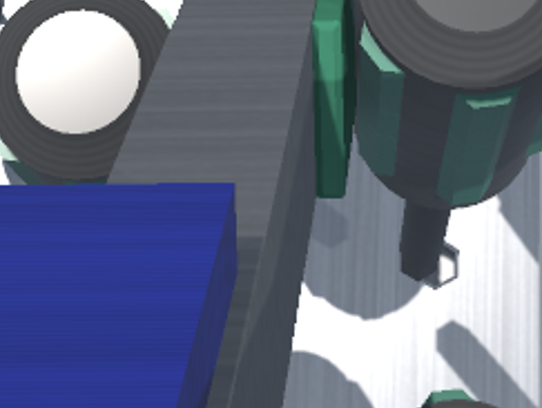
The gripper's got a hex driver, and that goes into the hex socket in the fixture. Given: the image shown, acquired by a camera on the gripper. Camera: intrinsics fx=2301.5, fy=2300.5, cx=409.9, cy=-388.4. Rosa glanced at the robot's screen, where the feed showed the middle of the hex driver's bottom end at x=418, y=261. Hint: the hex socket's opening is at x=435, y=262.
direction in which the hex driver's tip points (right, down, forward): [-0.03, 0.41, 0.91]
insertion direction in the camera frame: [-0.01, 0.38, 0.93]

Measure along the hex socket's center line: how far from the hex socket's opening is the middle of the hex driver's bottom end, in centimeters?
Unclear when looking along the axis: about 0.10 to 3.30 cm. A side view would settle it.
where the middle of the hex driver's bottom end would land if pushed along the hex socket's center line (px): x=415, y=284
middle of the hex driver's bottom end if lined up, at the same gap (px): x=440, y=237

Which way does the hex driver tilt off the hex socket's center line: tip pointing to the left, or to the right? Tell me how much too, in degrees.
left, 1°

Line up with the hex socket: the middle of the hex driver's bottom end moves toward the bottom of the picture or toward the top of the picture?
up

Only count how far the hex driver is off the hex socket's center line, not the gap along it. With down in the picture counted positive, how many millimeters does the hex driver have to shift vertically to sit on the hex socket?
-2.7 mm

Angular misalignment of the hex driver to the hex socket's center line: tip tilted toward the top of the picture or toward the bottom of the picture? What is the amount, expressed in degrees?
down, 2°
